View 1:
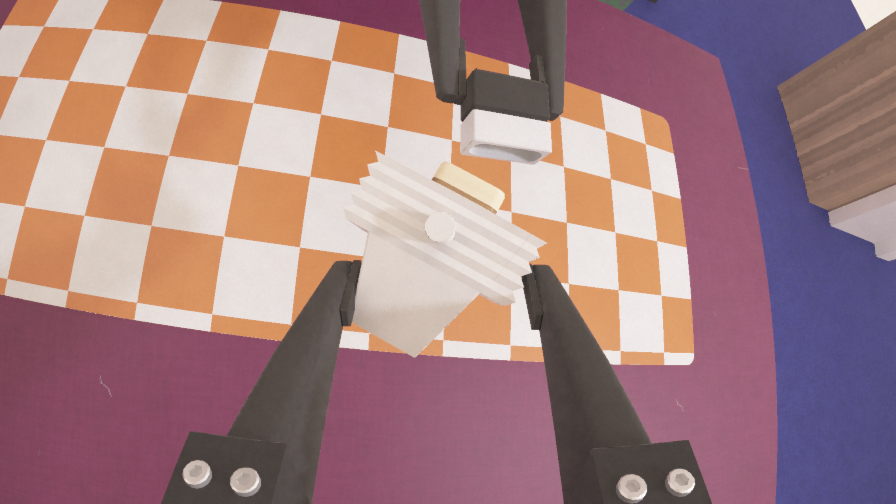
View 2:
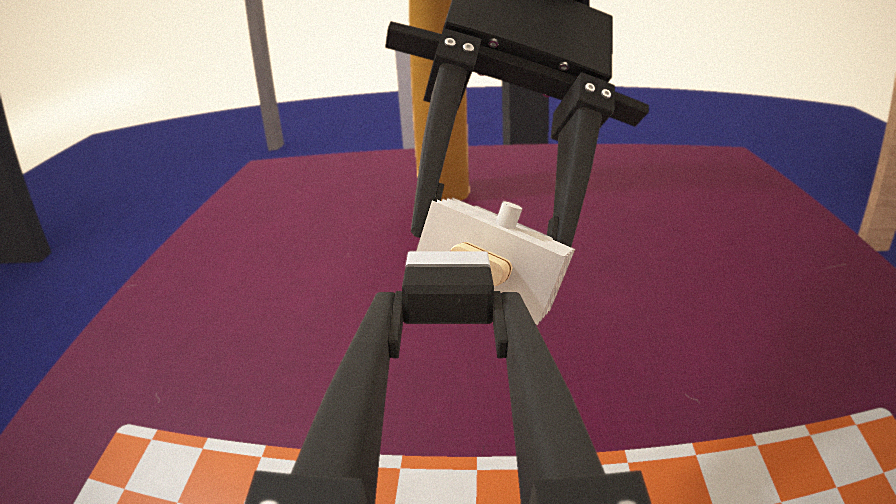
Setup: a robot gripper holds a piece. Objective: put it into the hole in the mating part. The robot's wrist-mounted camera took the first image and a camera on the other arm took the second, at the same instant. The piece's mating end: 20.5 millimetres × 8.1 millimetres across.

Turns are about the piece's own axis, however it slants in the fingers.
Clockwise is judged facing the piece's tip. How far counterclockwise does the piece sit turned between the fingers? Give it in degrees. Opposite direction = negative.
-2
